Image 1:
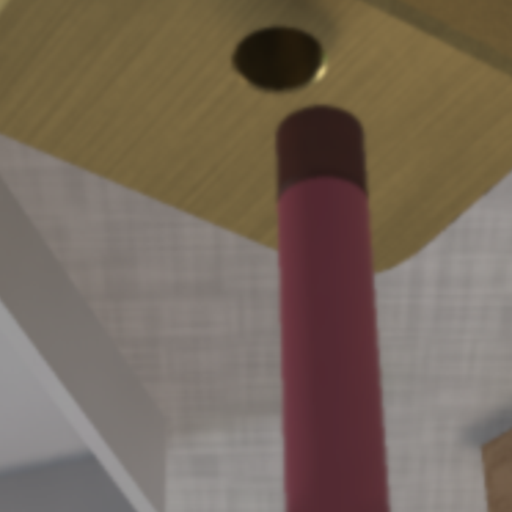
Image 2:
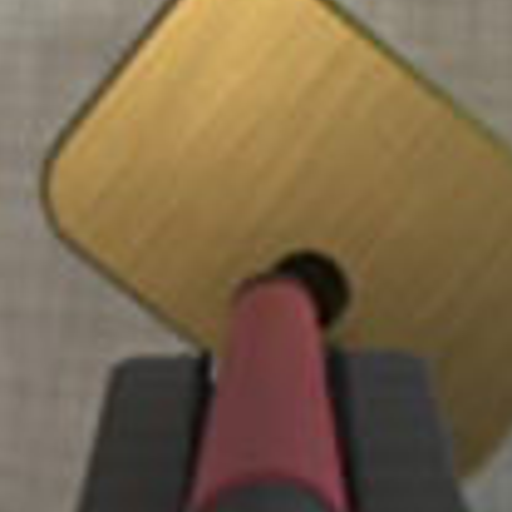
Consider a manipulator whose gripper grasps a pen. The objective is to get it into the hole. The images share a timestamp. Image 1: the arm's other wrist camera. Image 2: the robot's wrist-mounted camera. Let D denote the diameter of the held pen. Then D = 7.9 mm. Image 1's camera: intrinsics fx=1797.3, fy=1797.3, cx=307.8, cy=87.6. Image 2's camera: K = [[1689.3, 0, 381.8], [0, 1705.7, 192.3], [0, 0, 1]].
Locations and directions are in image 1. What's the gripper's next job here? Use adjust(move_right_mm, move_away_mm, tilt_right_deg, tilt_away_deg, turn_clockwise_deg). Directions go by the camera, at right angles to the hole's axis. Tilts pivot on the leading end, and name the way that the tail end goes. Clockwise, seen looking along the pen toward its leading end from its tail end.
adjust(-3.5, 0.5, 0, -1, 0)
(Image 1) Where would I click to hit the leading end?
(319, 127)
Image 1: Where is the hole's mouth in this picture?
(279, 60)
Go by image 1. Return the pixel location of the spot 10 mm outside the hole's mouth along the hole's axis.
(280, 140)
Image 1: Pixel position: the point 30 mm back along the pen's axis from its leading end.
(332, 413)
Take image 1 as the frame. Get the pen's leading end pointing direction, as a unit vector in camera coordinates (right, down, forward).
[-0.03, -0.73, 0.69]
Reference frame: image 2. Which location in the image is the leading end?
(272, 311)
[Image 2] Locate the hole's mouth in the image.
(306, 293)
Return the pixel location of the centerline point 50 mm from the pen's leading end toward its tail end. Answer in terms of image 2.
(269, 418)
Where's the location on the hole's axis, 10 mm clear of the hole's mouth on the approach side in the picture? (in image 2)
(309, 309)
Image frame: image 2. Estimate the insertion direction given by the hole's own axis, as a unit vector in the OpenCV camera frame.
[-0.07, -0.08, 0.99]
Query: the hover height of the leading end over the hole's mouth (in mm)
9.0 mm
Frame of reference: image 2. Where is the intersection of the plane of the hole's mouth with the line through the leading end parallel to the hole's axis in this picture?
(271, 297)
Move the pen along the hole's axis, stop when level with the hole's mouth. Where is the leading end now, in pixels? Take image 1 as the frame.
(316, 55)
